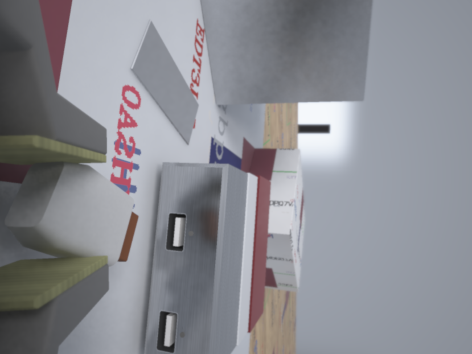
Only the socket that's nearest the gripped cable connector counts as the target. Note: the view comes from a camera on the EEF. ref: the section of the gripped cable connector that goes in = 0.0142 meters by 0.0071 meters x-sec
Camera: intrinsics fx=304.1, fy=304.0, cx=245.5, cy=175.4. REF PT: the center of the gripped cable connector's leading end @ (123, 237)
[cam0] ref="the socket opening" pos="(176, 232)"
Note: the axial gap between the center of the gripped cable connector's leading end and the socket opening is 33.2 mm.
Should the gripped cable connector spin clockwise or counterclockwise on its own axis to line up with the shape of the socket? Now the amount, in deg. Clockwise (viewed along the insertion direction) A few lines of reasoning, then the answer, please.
Across its leading end, its midline runs from (116, 261) to (129, 215)
Matched to the socket, that would run from (115, 261) to (131, 215)
So it's rolled about 4° counterclockwise
Answer: 4 deg clockwise

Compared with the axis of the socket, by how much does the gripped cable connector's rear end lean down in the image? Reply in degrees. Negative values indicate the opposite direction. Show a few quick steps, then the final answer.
Leading end at (123, 237)
30 mm back along its center line: (43, 196)
If it were straight, that would be at (29, 249)
The difference has a component of 51.2 px up in the image
At about 4.75 px/mm, that's 51.2 / 4.75 = 10.8 mm
Its rear end leans asin(10.8 / 30) = 21° that way, so its leading end points down in the image
Answer: -21

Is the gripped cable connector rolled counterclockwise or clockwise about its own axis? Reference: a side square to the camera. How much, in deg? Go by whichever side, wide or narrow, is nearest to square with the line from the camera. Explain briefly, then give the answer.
Across its leading end, its midline runs from (116, 261) to (129, 215)
Square to the camera, that would run from (109, 259) to (136, 217)
So it's rolled about 21° counterclockwise
Answer: 21 deg counterclockwise

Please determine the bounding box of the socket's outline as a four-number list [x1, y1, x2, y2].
[165, 212, 186, 251]

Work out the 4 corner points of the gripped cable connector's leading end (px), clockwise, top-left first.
(119, 215), (139, 215), (127, 262), (106, 261)

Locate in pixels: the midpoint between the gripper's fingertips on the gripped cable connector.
(64, 210)

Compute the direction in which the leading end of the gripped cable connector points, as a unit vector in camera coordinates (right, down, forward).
[0.23, 0.47, 0.85]

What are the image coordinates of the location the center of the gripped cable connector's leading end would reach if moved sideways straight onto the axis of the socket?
(123, 238)

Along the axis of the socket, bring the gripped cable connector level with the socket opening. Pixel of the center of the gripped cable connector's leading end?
(175, 231)

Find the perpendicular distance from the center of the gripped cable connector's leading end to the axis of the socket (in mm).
0.2
